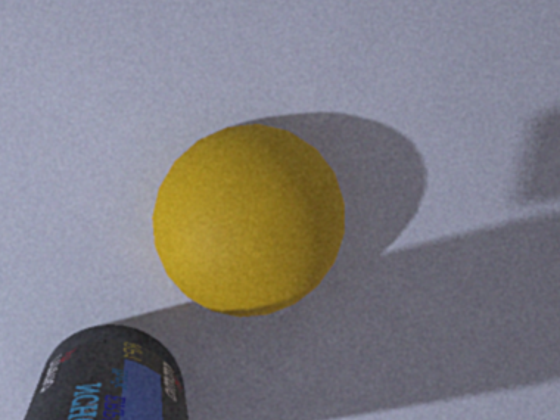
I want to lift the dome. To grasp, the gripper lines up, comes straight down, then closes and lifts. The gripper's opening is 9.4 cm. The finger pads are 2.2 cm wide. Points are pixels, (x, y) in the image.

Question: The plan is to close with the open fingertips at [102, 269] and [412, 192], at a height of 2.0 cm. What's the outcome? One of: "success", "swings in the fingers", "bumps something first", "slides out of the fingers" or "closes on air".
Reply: slides out of the fingers
